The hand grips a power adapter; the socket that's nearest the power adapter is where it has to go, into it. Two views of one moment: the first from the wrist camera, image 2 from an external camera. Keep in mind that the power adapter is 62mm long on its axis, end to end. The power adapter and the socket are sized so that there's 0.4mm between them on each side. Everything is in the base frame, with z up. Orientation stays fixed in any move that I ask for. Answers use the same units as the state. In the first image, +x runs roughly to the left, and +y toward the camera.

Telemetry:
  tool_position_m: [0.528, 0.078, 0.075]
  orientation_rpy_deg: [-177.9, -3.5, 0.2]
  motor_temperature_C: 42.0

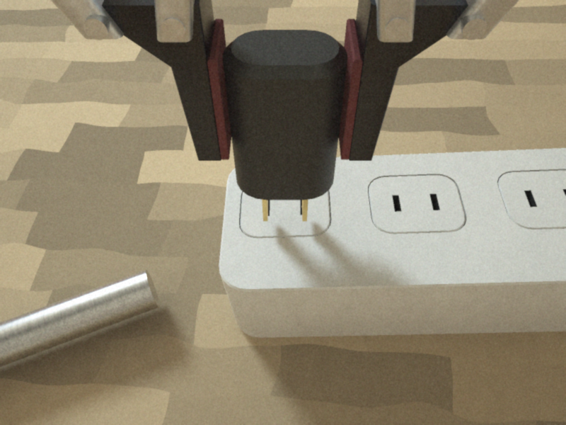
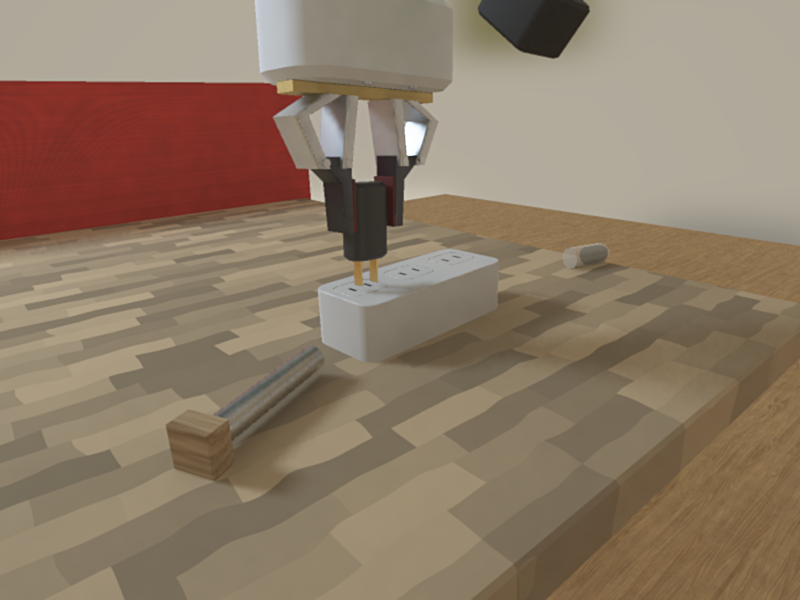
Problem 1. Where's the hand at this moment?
[0.528, 0.078, 0.075]
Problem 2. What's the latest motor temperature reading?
42.0 C
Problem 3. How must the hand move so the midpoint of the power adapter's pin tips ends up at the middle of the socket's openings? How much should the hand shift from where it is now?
[0.000, -0.006, -0.004]
